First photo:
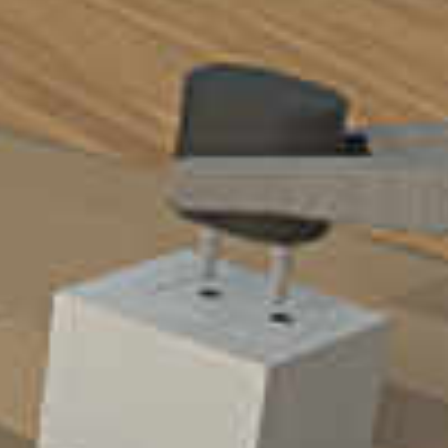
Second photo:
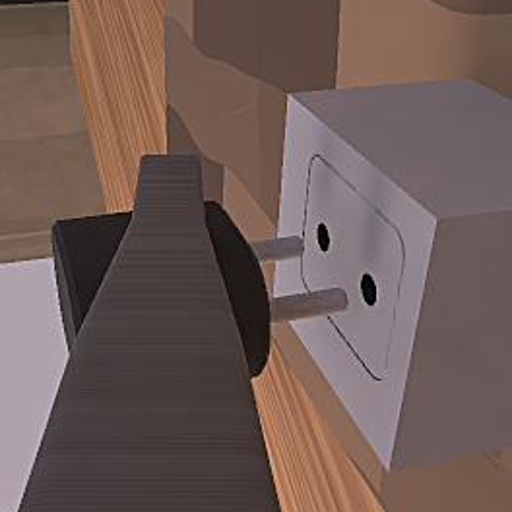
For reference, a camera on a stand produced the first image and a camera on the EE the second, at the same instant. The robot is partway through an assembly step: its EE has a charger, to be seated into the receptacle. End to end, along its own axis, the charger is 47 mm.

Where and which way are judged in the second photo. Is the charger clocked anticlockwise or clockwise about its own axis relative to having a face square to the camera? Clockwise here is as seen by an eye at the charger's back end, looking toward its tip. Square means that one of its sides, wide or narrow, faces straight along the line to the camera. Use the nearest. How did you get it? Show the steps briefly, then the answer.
Across its tip, its midline runs from (320, 280) to (321, 261)
Square to the camera, that would run from (322, 282) to (319, 259)
So it's rolled about 34° clockwise
=> Clockwise
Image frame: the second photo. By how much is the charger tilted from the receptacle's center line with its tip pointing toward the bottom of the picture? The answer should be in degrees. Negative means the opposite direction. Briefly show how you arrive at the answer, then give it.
Tip at (320, 271)
30 mm back along its center line: (160, 296)
If it were straight, that would be at (160, 294)
The difference has a component of 2.0 px toward the bottom of the picture
At about 5.75 px/mm, that's 2.0 / 5.75 = 0.3 mm
Its back end leans asin(0.3 / 30) = 1° that way, so its tip points toward the top of the picture
=> -1
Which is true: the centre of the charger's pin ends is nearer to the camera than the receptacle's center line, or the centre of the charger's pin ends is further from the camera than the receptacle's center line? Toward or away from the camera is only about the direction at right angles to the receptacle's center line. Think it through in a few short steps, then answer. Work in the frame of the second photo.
The second photo: tip at (320, 271), receptacle at (344, 262)
The first photo: tip at (239, 289), receptacle at (245, 306)
Let g be the gap along the axis, d the offset away from the second photo's camera, and s the offset downward in the second photo
s ≈ 1.0 mm
In the second photo it looks 4.4 mm out along the axis: 0.91 g + 0.42 d = 4.4
In the first photo it looks -1.9 mm across the axis (right is positive): -1.0 d + 0.04 s = -1.9
Solving: g = 3.9 mm, d = 1.9 mm
=> Further
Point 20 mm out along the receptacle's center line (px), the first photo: (257, 220)
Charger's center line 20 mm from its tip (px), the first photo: (250, 203)
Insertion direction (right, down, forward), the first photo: [-0.10, 0.91, 0.39]
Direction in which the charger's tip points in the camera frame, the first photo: [-0.09, 0.91, 0.40]
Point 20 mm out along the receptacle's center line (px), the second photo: (239, 276)
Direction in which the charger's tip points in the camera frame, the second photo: [0.97, -0.14, 0.21]
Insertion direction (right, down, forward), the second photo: [0.97, -0.13, 0.22]
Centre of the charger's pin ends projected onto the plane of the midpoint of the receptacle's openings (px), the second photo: (340, 268)
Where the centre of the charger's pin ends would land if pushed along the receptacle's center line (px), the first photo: (237, 306)
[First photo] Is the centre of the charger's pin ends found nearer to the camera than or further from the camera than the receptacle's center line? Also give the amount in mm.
1.1 mm nearer
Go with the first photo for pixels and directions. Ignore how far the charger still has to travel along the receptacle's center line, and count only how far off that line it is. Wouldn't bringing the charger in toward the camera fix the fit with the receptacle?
No
